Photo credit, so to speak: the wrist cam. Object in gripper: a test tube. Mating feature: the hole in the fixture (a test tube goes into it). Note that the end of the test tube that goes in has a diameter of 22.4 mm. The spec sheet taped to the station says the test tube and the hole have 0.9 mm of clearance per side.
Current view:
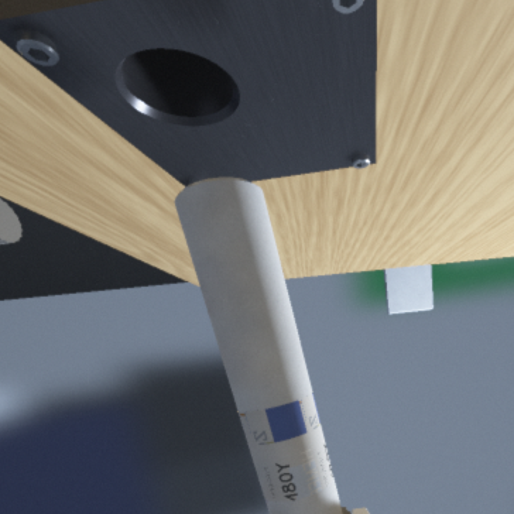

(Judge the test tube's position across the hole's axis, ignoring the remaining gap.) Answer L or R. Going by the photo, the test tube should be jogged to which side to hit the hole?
L

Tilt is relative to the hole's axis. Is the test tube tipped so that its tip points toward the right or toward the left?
Its tip points toward the left.

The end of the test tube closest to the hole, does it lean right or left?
It leans left.

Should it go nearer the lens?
Yes

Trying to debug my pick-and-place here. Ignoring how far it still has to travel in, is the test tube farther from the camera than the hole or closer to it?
Farther

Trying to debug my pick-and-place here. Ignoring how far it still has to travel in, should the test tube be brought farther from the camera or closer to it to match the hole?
Closer
